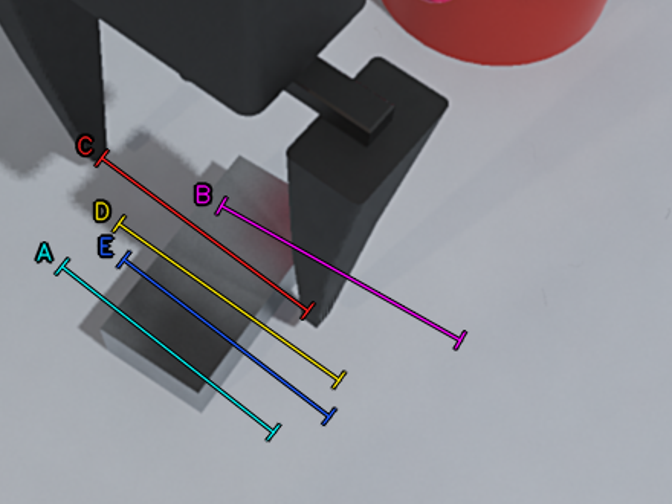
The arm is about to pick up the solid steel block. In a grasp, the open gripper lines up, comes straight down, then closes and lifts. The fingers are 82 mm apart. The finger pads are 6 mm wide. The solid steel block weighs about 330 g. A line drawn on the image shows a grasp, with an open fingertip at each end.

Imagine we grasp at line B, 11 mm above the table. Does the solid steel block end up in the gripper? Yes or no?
No
